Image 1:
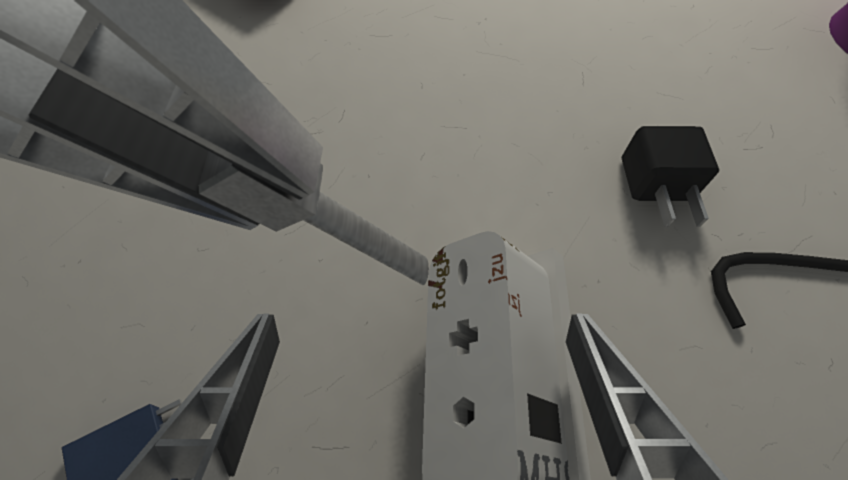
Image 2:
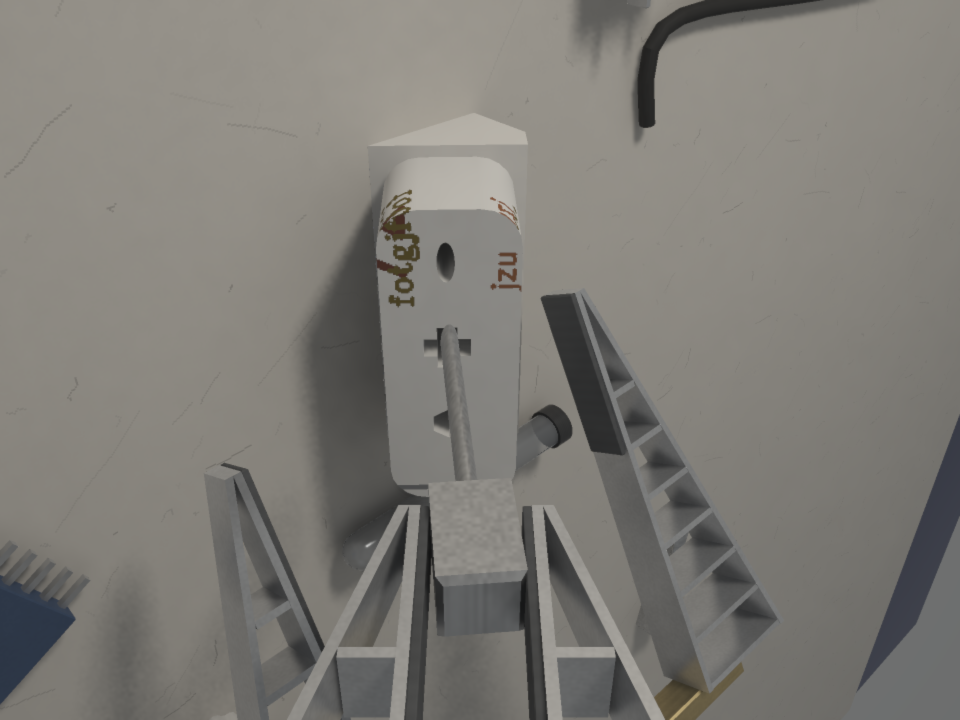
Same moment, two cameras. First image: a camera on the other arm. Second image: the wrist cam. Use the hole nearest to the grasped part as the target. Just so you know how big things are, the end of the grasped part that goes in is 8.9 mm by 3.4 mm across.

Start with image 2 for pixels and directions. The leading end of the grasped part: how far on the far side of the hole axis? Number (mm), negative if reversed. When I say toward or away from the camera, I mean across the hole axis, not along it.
+7.2

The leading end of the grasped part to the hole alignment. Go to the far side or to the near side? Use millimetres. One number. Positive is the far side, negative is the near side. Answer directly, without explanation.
-7.2

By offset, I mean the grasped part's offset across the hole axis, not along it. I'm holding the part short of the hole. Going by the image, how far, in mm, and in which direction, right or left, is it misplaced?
0.6 mm, right

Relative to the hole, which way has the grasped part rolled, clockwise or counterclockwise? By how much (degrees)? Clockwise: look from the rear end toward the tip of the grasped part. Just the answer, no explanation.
0 deg

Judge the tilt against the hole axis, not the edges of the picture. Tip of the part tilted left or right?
Left

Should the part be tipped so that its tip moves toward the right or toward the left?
Its tip should move toward the right.

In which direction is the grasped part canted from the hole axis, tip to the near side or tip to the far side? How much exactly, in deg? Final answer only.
1 deg to the near side

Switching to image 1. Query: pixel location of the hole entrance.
(462, 272)

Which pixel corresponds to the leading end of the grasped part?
(424, 271)

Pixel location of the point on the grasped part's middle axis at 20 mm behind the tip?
(377, 243)

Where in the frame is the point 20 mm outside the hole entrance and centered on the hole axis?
(421, 247)

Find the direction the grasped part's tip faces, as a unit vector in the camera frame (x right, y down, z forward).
[0.60, 0.40, 0.70]

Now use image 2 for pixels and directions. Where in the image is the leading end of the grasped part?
(449, 342)

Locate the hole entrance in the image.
(445, 262)

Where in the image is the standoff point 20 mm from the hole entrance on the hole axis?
(445, 313)

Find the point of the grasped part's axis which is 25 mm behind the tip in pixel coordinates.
(459, 425)

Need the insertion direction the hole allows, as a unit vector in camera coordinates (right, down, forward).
[-0.03, -0.56, 0.83]

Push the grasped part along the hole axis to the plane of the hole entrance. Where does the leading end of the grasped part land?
(448, 292)

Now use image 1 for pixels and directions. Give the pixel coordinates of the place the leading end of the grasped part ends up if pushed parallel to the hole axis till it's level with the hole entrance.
(464, 292)
